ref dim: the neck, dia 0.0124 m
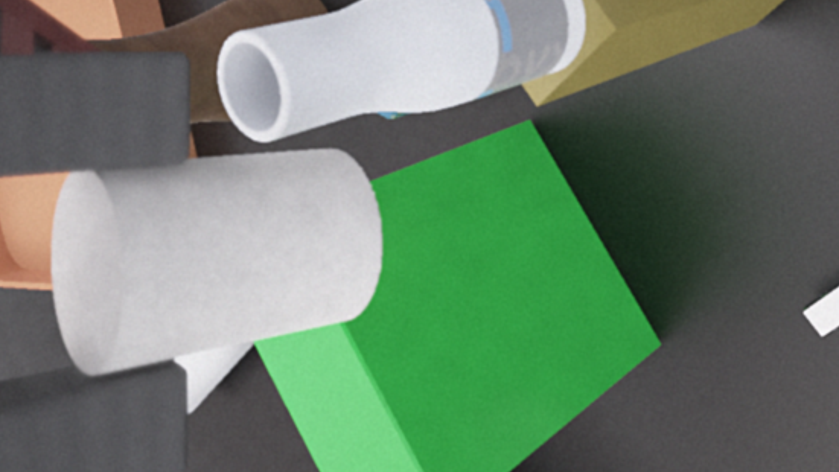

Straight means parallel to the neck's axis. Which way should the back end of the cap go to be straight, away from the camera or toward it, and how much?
Toward the camera, 6 degrees.
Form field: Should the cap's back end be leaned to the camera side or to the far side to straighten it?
The back end should be leaned 6° to the camera side.
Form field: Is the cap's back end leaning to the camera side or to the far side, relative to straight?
The back end leans 6° to the far side.
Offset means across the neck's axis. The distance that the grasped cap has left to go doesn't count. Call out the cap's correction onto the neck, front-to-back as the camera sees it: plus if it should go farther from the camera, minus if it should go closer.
+9.2 mm
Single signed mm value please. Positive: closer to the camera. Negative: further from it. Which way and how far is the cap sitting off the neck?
9.2
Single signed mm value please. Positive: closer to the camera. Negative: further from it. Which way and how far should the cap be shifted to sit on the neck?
-9.2
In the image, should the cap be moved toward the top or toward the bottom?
Top
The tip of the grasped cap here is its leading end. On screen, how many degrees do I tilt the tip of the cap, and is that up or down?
13°, up
